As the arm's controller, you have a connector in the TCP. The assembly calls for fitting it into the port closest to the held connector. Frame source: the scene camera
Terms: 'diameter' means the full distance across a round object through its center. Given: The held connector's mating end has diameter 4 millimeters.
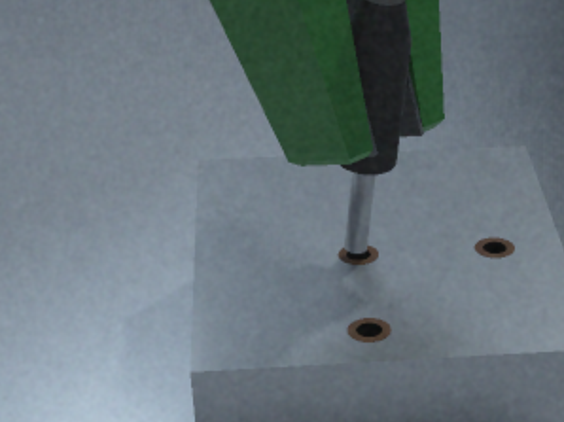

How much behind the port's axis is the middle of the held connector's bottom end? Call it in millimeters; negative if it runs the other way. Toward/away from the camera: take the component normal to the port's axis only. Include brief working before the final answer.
Tip at (355, 250), port at (358, 254)
Gap along the axis ≈ 1.3 mm
Pushed straight in, it lands at (355, 256)
Its miss has a component of 2.0 px toward the viewer
Scale that way ≈ 2.95 px/mm
Offset = 2.0 / 2.95 = 0.7 mm
Final answer: -0.7
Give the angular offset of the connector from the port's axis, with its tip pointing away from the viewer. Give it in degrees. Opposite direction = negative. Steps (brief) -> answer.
Tip at (355, 250)
30 mm back along its center line: (372, 93)
If it were straight, that would be at (351, 88)
The difference has a component of 4.4 px toward the viewer
At about 2.61 px/mm, that's 4.4 / 2.61 = 1.7 mm
Its upper end leans asin(1.7 / 30) = 3° that way, so its tip points away from the viewer
Final answer: 3
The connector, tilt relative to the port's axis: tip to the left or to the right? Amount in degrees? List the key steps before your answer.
Tip at (355, 250)
30 mm back along its center line: (372, 93)
If it were straight, that would be at (351, 88)
The difference has a component of 21.1 px to the right
At about 6.26 px/mm, that's 21.1 / 6.26 = 3.4 mm
Its upper end leans asin(3.4 / 30) = 7° that way, so its tip points to the left
Final answer: left, 7°
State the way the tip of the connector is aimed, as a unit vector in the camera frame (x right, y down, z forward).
[-0.13, 0.79, 0.60]
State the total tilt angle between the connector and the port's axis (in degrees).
7°
